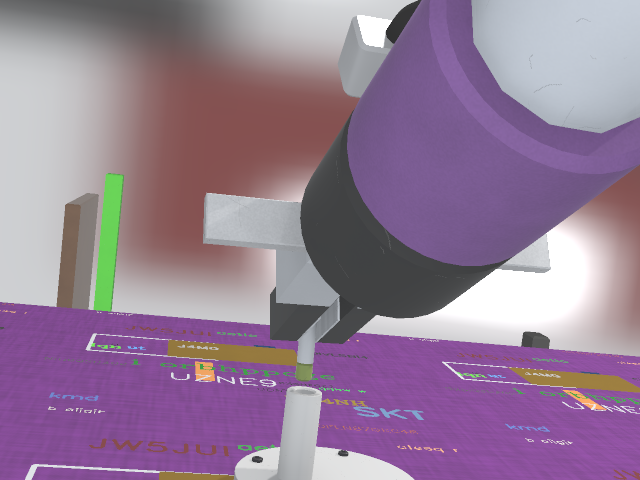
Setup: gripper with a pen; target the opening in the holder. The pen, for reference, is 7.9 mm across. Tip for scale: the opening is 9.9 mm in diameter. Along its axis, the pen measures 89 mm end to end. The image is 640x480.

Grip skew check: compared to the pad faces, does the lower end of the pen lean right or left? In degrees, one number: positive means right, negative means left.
+1
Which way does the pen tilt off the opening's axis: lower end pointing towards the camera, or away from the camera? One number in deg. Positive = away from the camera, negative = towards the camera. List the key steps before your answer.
If it were straight, the pen would be seen about 76° from end-on
It's seen about 76° from end-on
Its upper end leans 76 - 76 = 0°
Final answer: 0
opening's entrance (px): [304, 390]
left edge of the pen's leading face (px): [297, 379]
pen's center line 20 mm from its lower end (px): [307, 339]
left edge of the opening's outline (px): [294, 389]
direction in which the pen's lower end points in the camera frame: [-0.10, 0.99, 0.10]
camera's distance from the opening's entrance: 42.5 cm
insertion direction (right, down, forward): [-0.12, 0.99, 0.11]
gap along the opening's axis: 5.1 mm
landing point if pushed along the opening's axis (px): [301, 390]
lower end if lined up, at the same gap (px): [305, 380]
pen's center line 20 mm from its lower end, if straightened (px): [308, 339]
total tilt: 1°
